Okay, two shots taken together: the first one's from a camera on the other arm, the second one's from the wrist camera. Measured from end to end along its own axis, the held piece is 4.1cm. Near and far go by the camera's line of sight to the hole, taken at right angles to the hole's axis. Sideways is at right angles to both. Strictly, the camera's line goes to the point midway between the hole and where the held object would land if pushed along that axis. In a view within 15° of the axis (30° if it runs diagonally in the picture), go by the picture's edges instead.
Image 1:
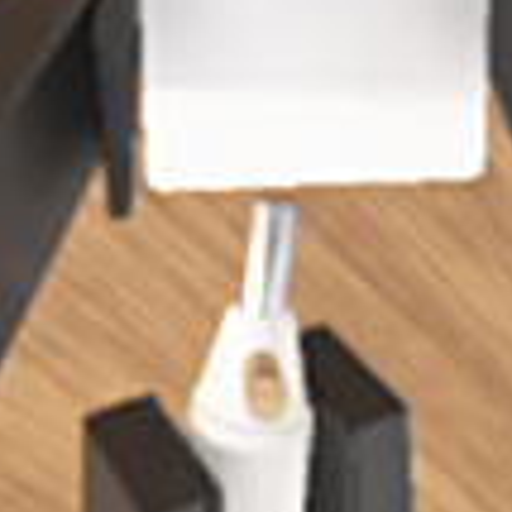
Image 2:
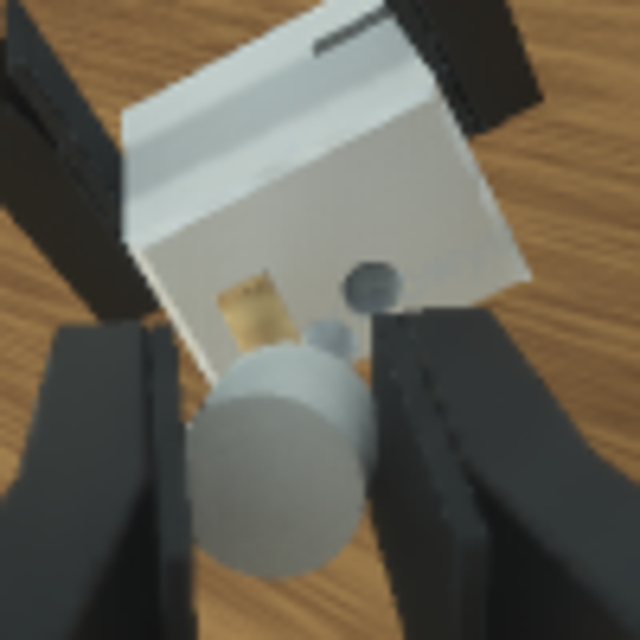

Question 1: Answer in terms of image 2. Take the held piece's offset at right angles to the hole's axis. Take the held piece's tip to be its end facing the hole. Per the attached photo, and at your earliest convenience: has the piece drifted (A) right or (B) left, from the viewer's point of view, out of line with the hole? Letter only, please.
B
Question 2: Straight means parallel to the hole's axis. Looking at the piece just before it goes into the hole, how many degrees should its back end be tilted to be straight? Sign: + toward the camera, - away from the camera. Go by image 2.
-13°
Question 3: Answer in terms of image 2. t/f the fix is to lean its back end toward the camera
false
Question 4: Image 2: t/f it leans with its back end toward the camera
true
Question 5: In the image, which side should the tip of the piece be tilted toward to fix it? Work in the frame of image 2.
Left
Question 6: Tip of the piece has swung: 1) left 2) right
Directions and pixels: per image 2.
2
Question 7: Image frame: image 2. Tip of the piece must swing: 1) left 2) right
1
